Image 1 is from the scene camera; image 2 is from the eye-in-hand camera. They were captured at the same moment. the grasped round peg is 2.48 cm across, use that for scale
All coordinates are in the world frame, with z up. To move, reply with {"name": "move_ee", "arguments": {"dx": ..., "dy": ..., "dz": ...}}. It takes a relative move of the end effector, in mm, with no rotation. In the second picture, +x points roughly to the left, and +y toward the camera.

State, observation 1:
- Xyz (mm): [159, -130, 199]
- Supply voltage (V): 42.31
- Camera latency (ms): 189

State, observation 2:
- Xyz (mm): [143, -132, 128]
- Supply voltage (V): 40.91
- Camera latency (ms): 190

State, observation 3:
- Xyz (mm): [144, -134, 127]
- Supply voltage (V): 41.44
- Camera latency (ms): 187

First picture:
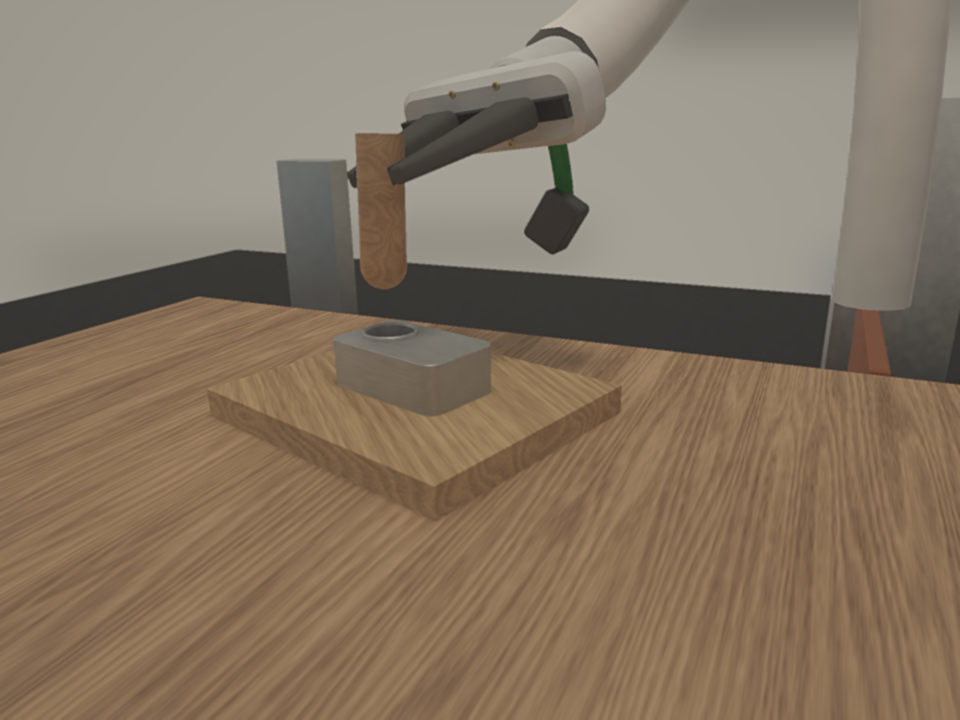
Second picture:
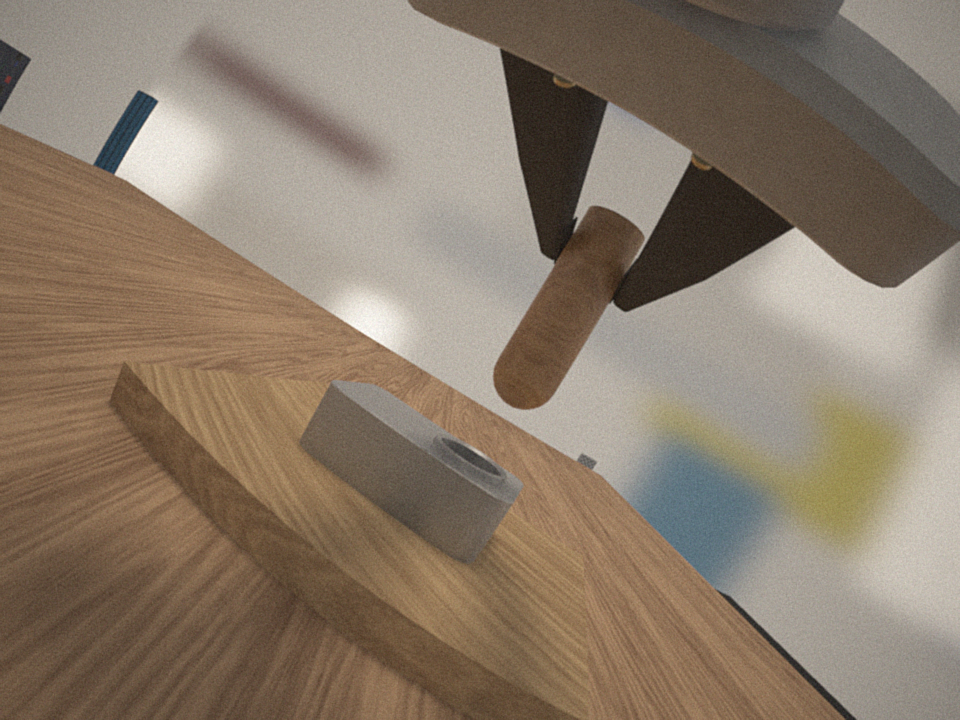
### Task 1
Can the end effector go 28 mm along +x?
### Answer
{"name": "move_ee", "arguments": {"dx": 28, "dy": 0, "dz": 0}}
